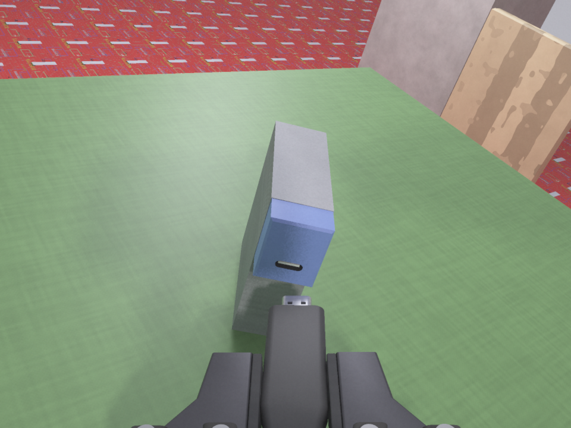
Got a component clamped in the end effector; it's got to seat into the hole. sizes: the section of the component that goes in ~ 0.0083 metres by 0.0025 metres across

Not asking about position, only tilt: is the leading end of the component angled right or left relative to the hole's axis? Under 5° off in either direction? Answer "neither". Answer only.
neither
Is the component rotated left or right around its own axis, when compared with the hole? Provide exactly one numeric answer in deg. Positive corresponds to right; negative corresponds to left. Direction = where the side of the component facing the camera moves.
-16
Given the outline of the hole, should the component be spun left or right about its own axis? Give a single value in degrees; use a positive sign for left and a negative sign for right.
-16
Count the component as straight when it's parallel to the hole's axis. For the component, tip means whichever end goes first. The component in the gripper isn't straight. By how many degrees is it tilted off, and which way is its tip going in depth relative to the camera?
5°, tip away from the camera
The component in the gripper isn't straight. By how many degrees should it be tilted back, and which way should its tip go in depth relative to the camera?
5°, tip toward the camera
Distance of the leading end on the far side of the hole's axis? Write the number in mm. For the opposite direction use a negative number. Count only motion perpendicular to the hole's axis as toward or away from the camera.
-1
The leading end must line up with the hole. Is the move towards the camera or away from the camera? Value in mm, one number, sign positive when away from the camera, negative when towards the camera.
1
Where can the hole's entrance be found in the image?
(288, 265)
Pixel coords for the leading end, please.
(296, 298)
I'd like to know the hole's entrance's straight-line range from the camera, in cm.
16.6 cm
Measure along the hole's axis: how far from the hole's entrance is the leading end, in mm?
14 mm
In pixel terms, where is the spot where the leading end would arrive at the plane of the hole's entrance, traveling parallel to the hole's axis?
(296, 264)
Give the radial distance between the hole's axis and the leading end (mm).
2 mm
